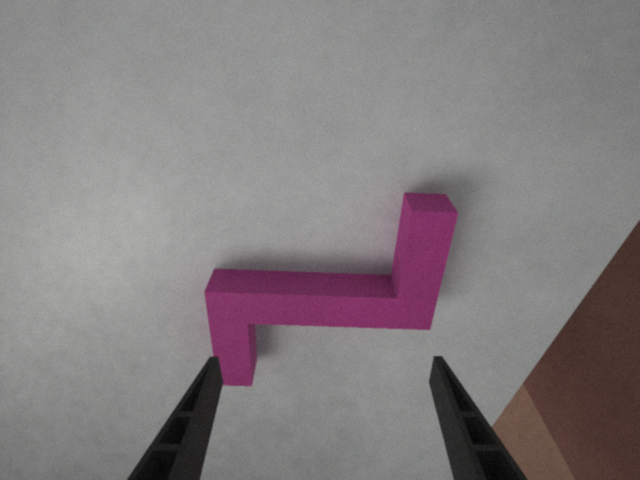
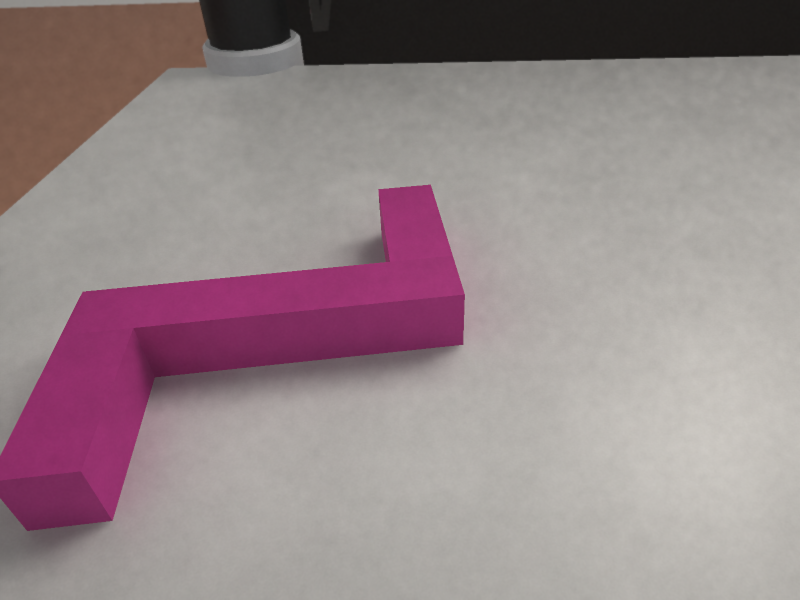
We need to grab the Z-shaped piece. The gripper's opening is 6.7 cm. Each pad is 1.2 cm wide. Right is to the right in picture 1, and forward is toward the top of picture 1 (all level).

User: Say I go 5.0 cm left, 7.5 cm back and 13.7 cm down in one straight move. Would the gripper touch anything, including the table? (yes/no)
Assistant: yes
